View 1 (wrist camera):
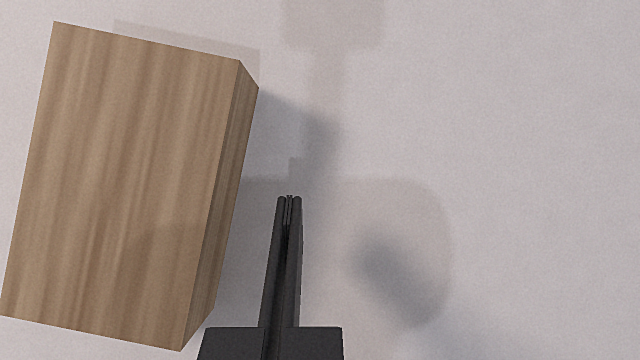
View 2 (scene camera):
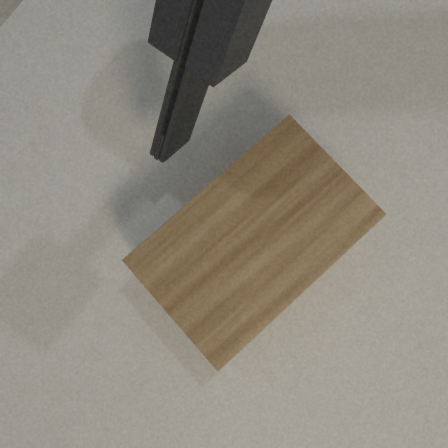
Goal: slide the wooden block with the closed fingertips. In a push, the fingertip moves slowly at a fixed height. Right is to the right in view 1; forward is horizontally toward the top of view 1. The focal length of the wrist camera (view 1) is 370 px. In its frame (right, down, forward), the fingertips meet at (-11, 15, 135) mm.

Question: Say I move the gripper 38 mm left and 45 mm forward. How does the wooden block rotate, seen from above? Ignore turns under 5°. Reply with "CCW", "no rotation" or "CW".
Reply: CCW

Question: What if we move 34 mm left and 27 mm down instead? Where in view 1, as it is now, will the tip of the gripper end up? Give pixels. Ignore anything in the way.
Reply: (218, 212)

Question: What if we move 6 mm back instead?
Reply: (291, 236)

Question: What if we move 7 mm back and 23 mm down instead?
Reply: (295, 230)

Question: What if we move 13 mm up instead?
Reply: (288, 226)
